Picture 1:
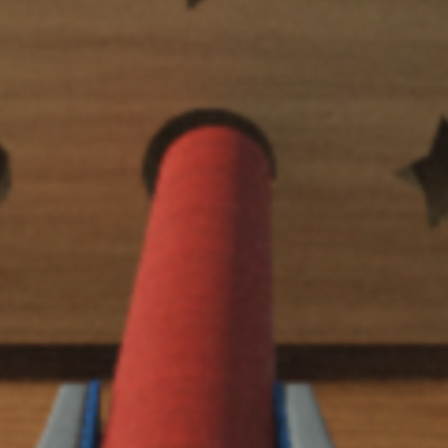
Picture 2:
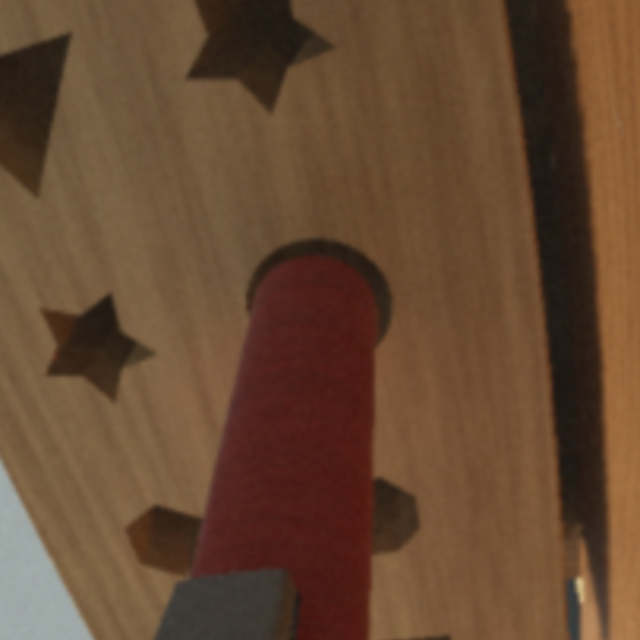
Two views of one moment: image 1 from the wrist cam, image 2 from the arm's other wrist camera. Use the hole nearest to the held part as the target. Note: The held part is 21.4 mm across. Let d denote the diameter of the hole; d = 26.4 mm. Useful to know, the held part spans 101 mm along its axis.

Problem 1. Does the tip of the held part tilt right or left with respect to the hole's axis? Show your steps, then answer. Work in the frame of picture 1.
Tip at (216, 178)
50 mm back along its center line: (202, 308)
If it were straight, that would be at (224, 304)
The difference has a component of 21.5 px left
At about 6.62 px/mm, that's 21.5 / 6.62 = 3.2 mm
Its tail end leans asin(3.2 / 50) = 4° that way, so its tip points right
=> Right

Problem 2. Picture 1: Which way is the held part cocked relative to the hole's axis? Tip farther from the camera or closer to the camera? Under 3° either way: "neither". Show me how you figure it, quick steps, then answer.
Tip at (216, 178)
50 mm back along its center line: (202, 308)
If it were straight, that would be at (224, 304)
The difference has a component of 2.9 px farther from the camera
At about 5.78 px/mm, that's 2.9 / 5.78 = 0.5 mm
Its tail end leans asin(0.5 / 50) = 1° that way, so its tip points closer to the camera
=> neither
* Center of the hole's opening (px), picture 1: (209, 171)
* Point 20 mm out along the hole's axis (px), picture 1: (211, 212)
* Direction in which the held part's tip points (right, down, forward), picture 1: [0.06, -0.52, 0.85]
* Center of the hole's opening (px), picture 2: (318, 306)
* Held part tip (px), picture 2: (314, 310)
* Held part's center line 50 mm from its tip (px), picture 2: (291, 497)
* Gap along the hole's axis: 4.1 mm
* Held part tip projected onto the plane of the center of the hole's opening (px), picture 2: (317, 300)
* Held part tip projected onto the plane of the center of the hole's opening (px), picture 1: (215, 170)

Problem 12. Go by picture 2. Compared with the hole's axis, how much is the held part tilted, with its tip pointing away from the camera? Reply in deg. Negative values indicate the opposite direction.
-3

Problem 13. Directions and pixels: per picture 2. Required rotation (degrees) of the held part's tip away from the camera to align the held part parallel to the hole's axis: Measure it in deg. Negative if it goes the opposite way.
3
